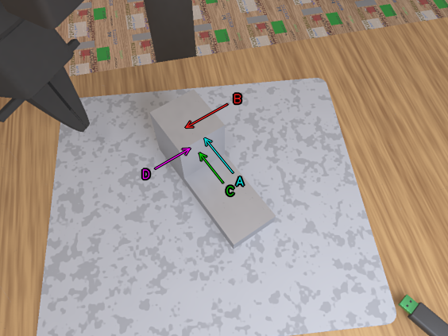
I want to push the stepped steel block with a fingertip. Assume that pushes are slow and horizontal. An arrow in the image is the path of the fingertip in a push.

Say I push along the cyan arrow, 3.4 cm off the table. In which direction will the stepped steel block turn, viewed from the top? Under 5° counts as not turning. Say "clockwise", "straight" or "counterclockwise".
counterclockwise
